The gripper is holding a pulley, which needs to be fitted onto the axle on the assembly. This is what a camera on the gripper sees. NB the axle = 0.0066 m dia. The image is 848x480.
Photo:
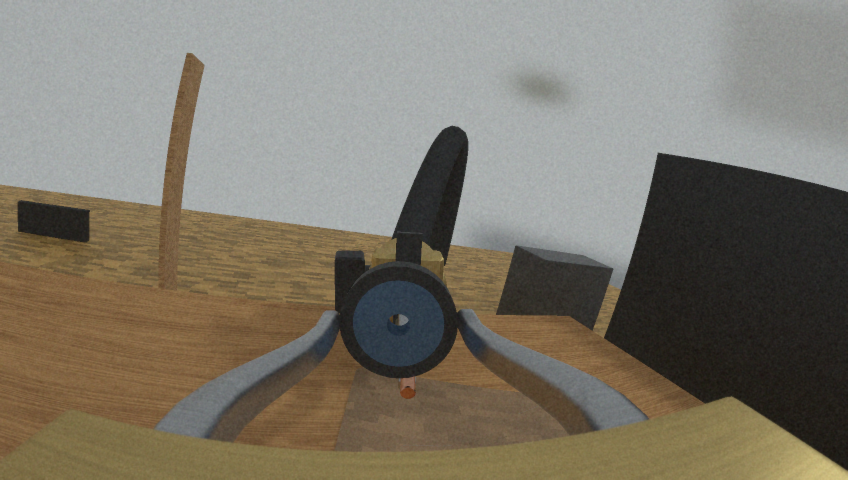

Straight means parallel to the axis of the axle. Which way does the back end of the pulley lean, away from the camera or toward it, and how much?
Toward the camera, 3 degrees.
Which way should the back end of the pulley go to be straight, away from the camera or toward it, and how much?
Away from the camera, 3 degrees.
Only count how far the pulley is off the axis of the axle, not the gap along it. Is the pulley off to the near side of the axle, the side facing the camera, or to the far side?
near
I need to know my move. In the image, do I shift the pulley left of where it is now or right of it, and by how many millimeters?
Right of it, 3.3 mm
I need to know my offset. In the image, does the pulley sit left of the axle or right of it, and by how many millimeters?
Left of it, 3.3 mm
